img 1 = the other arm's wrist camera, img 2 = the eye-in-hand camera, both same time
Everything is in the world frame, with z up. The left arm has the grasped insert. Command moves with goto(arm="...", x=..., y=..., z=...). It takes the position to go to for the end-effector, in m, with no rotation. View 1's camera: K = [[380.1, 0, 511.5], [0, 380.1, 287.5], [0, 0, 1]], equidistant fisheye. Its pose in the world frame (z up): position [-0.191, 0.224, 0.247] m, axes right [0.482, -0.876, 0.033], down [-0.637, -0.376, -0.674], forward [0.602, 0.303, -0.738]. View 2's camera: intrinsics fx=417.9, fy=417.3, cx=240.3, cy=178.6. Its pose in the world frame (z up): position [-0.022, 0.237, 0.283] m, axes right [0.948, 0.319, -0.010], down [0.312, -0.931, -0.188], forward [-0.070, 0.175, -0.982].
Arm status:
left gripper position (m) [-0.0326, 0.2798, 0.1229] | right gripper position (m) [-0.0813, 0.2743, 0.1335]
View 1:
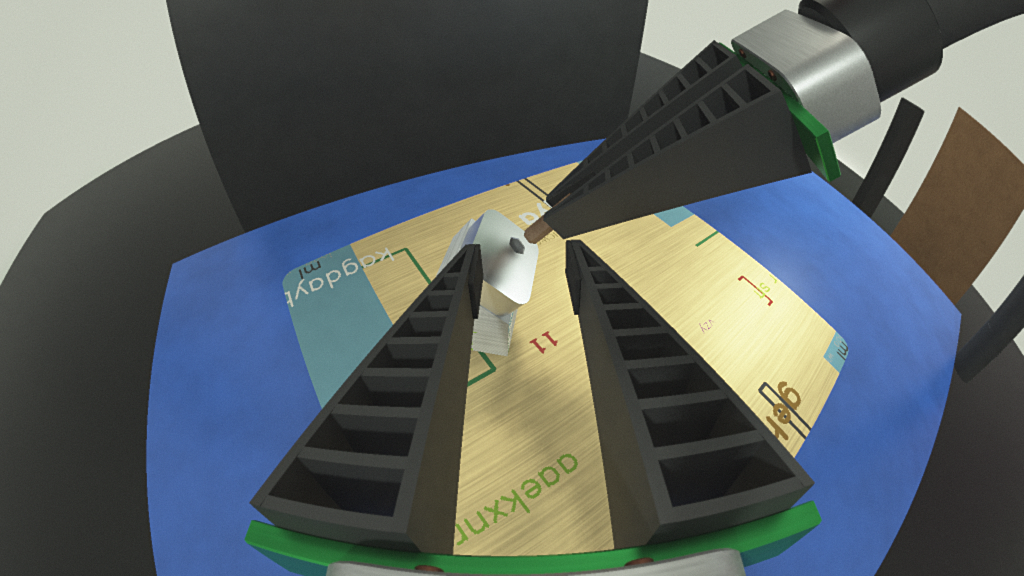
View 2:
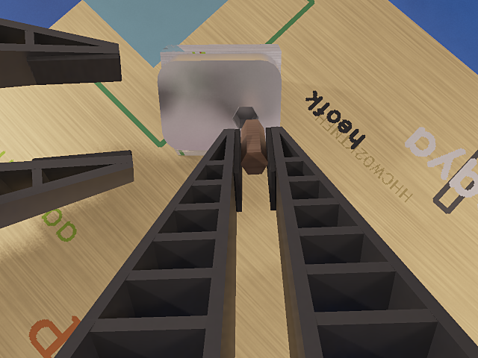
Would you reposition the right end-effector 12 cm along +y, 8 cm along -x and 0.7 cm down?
goto(arm="right", x=-0.1613, y=0.3943, z=0.1265)
